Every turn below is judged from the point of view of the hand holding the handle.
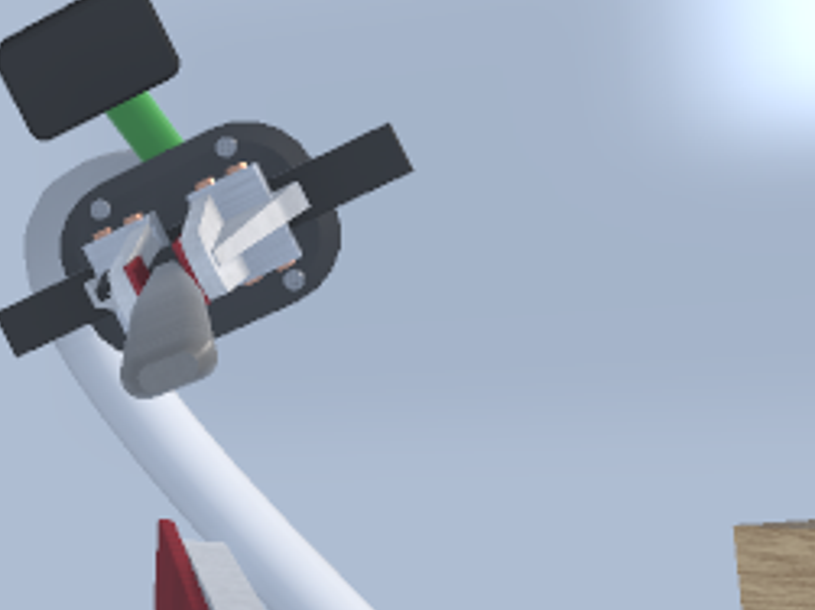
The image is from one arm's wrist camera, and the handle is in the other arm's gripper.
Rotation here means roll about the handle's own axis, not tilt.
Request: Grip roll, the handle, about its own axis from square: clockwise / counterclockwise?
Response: Counterclockwise

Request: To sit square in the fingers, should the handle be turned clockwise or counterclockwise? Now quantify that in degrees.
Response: Clockwise, 4 deg
